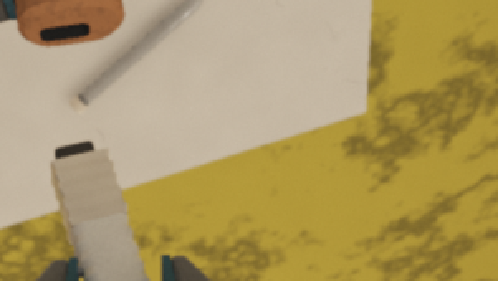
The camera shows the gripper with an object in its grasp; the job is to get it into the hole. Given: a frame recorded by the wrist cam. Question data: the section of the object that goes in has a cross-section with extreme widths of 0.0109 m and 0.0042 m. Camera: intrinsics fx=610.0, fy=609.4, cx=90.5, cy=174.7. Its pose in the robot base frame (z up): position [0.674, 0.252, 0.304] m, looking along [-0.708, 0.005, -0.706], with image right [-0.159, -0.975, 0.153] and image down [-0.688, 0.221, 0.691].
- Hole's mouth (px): (65, 32)
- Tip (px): (72, 147)
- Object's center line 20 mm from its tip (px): (93, 212)
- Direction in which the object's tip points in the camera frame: [-0.28, -0.86, 0.43]
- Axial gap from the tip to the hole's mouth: 0.018 m
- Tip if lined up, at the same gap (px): (73, 98)
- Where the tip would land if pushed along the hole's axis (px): (65, 89)
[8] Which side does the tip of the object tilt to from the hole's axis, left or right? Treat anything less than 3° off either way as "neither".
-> Left
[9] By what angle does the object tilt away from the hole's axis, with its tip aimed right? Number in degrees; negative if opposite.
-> -9
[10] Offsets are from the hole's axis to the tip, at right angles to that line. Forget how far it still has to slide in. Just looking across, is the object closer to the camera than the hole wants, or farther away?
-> farther away
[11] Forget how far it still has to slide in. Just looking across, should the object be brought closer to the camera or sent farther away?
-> closer
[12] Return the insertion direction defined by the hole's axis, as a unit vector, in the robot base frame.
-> [0.38, -0.08, -0.92]
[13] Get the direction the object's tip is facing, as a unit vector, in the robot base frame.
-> [0.33, 0.08, -0.94]
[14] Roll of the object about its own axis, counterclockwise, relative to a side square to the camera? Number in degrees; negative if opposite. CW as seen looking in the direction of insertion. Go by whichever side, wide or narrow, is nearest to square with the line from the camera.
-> -10
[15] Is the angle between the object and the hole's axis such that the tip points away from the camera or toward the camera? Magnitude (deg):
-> Away, 4°
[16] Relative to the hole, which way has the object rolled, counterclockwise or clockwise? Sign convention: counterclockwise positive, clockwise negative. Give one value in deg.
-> -7
